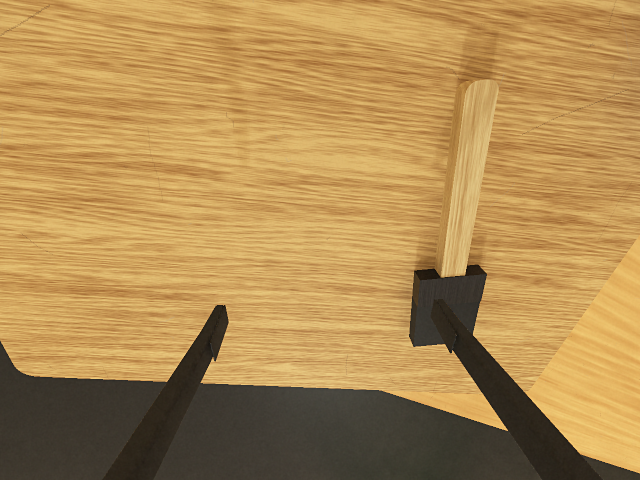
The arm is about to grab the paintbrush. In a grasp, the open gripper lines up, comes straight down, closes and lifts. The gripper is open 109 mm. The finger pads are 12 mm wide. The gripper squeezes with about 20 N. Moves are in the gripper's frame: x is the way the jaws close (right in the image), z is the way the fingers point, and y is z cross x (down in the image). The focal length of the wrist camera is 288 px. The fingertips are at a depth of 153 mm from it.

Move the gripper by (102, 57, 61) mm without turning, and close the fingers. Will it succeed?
Yes.

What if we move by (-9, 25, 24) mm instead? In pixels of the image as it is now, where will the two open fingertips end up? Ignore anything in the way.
(227, 318) and (396, 313)

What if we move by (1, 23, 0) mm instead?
(234, 345) and (426, 339)

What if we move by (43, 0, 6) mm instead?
(308, 304) and (503, 299)

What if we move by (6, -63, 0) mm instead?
(219, 199) and (472, 195)
